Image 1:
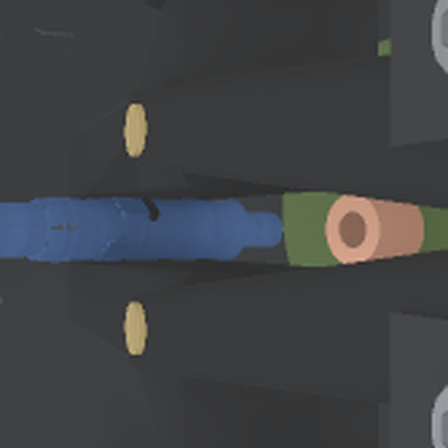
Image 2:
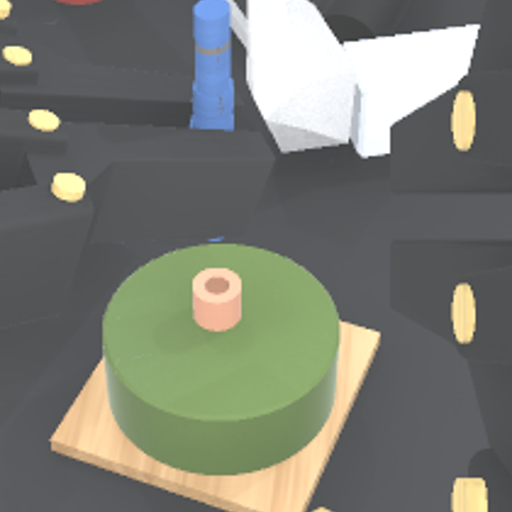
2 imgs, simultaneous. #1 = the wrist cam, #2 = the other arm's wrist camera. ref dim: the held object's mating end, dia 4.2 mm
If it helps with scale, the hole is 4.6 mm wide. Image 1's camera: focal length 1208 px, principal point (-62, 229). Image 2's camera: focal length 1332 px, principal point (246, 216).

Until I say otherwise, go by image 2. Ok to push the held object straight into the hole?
Yes. It's lined up and straight, so slide it straight in.
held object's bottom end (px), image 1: (271, 229)
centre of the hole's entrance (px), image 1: (352, 229)
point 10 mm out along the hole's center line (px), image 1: (290, 229)
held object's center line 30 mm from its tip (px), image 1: (59, 229)
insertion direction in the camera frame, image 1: [0.90, 0.00, 0.43]
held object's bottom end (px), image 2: (215, 233)
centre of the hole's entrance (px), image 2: (217, 285)
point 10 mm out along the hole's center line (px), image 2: (216, 246)
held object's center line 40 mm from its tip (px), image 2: (212, 49)
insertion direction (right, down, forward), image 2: [0.00, 0.73, 0.68]
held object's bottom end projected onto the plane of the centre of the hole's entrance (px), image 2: (216, 285)
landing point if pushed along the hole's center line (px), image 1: (353, 229)
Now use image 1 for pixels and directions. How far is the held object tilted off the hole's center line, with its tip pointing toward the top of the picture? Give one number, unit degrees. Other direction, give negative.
0
